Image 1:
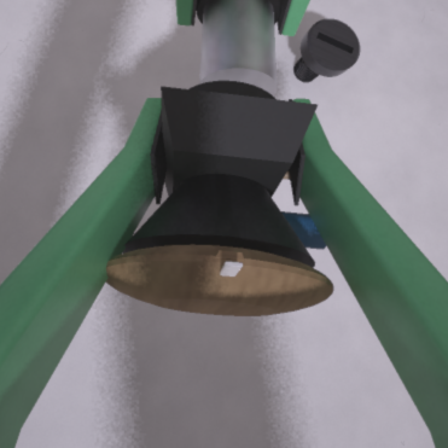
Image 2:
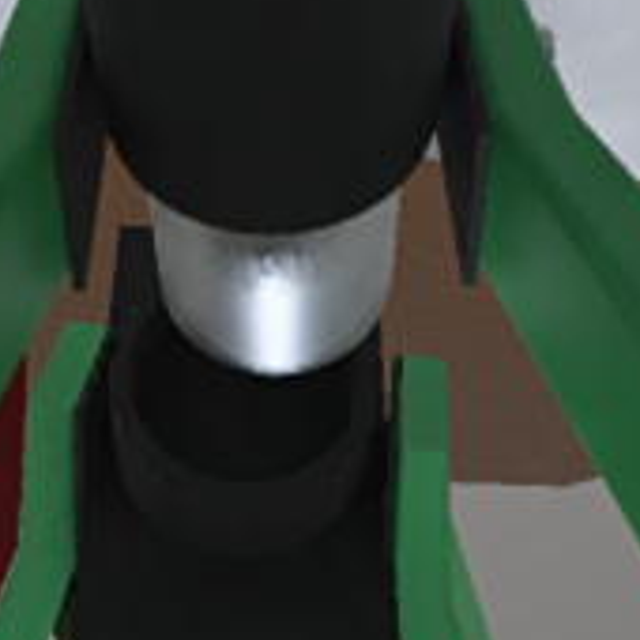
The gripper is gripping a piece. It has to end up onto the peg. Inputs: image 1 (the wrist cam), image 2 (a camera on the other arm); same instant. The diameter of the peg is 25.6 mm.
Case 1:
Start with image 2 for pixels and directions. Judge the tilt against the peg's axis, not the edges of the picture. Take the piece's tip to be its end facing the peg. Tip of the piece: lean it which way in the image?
Left
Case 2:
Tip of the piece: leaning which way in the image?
Right
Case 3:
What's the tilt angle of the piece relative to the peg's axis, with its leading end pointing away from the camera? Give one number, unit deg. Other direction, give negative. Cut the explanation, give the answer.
+4.6
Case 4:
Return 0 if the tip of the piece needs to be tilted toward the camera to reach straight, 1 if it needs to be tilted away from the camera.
0
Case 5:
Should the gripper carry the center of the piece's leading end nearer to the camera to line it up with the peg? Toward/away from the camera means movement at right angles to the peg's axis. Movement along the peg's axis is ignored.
no
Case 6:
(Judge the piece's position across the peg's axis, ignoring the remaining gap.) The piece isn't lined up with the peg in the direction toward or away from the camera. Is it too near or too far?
Too near
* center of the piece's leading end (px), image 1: (229, 109)
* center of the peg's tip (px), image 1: (237, 88)
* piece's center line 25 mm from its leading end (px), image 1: (223, 190)
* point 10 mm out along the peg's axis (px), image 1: (237, 116)
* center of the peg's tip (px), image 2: (275, 264)
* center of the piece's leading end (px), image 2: (245, 369)
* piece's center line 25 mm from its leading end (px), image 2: (239, 472)
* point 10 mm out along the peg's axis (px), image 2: (276, 308)
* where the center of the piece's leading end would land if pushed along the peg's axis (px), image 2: (242, 322)
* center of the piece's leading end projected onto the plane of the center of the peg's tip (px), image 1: (229, 77)
